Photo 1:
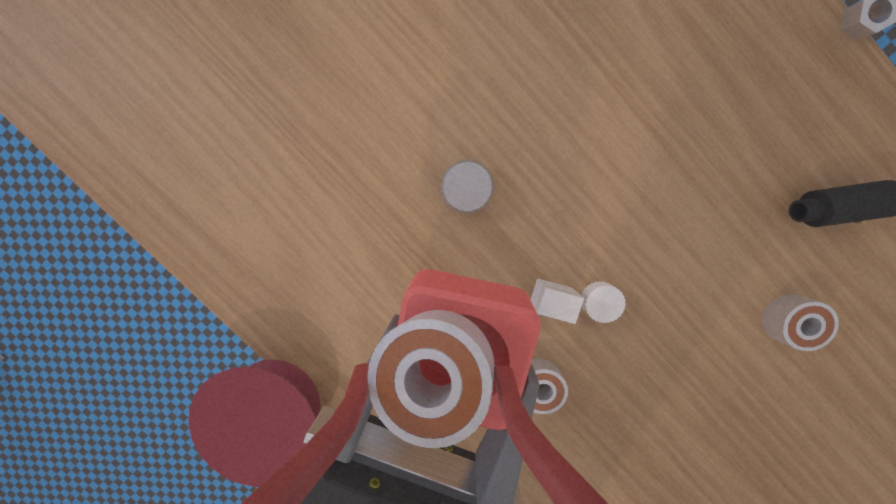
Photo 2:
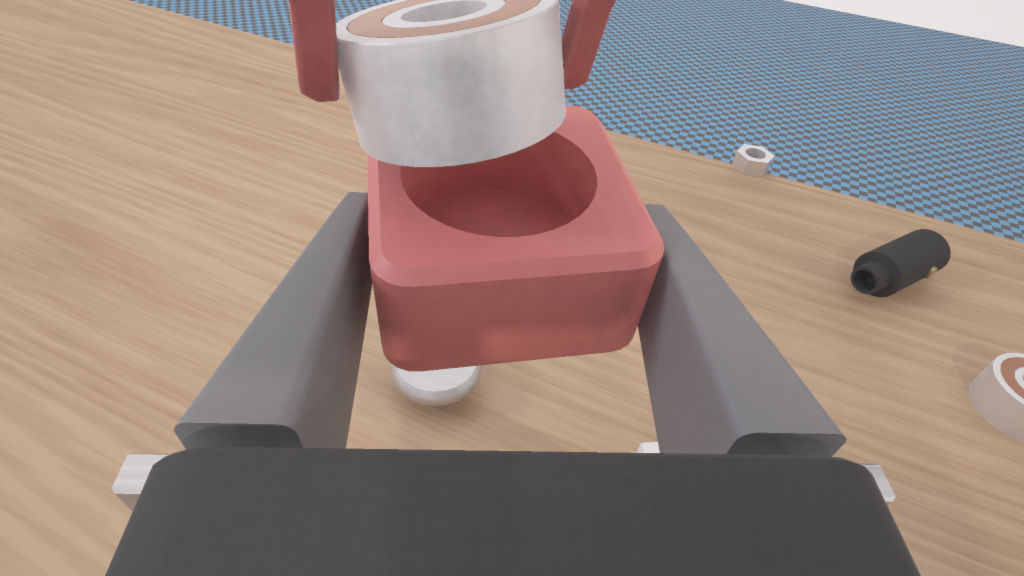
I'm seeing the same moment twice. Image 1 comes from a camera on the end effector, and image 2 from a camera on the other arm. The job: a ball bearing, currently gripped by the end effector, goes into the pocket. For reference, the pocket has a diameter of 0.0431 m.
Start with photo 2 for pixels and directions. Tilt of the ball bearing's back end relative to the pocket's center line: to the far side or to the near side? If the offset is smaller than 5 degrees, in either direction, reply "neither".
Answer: far side
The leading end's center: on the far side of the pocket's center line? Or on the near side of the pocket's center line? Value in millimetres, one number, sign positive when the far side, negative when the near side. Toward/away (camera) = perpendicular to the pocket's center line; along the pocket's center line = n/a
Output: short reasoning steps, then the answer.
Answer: Photo 2: leading end at (462, 121), pocket at (499, 171)
Photo 1: leading end at (439, 364), pocket at (458, 361)
Let g be the gap along the axis, d the offset away from photo 2's camera, and s the offset to the right in photo 2
s ≈ -8.3 mm
In photo 2 it looks 9.5 mm out along the axis: 0.81 g + 0.58 d + 0.02 s = 9.5
In photo 1 it looks 1.6 mm out along the axis: 0.5 g - 0.82 d + 0.27 s = 1.6
Solving: g = 10.6 mm, d = 1.8 mm
Answer: 1.8
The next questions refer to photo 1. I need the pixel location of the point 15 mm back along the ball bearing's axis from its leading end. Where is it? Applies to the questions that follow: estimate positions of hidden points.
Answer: (431, 377)
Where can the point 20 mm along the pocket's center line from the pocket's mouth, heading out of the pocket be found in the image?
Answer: (456, 390)
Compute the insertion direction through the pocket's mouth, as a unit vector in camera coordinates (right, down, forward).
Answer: [0.07, -0.21, 0.97]
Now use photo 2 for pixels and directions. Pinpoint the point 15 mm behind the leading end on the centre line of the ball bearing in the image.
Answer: (449, 46)
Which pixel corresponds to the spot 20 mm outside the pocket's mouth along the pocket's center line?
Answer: (505, 86)
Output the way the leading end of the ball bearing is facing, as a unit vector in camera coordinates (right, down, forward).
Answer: [0.12, 0.80, 0.58]
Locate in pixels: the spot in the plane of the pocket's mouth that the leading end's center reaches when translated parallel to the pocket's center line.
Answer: (462, 164)
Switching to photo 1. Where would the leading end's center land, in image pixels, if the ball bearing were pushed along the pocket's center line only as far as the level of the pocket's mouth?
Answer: (441, 351)
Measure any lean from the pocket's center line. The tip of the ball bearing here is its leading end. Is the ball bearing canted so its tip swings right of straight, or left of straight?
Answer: Right
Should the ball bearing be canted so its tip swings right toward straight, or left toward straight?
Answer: Left
